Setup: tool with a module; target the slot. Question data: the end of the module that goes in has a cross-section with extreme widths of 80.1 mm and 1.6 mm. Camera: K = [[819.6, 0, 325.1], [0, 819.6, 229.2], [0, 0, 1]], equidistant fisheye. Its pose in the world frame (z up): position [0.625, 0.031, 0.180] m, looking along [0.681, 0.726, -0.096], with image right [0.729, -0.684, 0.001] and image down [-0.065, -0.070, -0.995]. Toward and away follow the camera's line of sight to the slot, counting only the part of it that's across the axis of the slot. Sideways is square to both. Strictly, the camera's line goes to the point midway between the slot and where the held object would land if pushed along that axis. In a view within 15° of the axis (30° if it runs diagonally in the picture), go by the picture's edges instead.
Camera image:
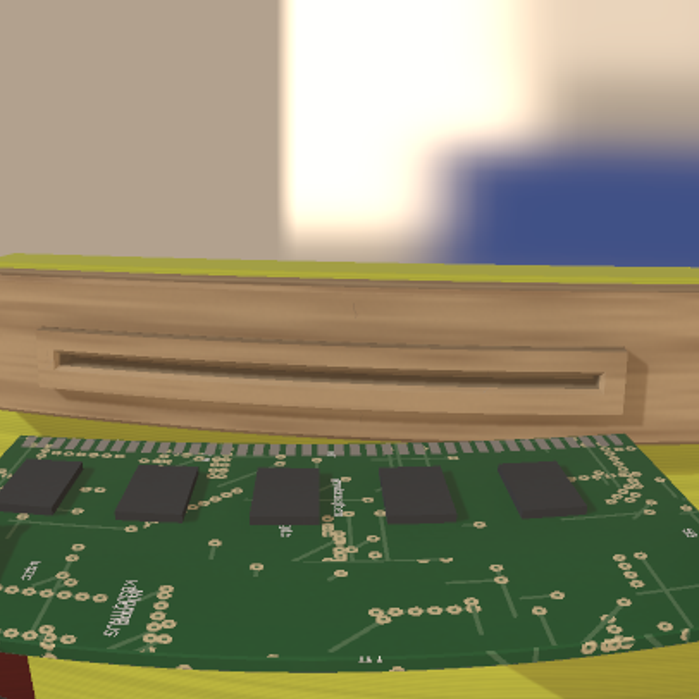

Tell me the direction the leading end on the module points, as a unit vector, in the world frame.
[0.68, 0.73, 0.03]
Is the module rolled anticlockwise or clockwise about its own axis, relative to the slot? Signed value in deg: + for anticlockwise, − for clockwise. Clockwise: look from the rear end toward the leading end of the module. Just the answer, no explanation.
0
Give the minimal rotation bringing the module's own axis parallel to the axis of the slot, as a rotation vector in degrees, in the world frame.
[-1, 1, -9]
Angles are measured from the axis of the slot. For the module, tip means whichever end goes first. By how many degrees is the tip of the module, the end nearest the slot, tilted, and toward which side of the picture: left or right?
9° to the left
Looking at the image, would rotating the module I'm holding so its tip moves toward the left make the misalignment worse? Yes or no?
Yes
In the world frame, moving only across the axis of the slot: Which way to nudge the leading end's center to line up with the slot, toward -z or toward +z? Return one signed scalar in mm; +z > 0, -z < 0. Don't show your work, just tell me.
5.9
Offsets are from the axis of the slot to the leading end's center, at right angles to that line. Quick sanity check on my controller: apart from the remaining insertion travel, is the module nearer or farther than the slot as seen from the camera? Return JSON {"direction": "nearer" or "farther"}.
{"direction": "farther"}
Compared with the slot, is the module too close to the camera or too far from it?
Too far
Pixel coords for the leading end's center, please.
[323, 449]
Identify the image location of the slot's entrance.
[314, 376]
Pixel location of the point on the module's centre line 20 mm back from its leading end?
[324, 521]
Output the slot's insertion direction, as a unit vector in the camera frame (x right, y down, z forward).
[0.15, -0.09, 0.98]
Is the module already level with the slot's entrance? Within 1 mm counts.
no
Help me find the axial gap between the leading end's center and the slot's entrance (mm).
13.0
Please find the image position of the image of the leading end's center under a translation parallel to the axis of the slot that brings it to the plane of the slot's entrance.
[337, 417]
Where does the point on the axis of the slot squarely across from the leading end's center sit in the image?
[297, 404]
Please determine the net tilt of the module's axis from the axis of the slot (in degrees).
10
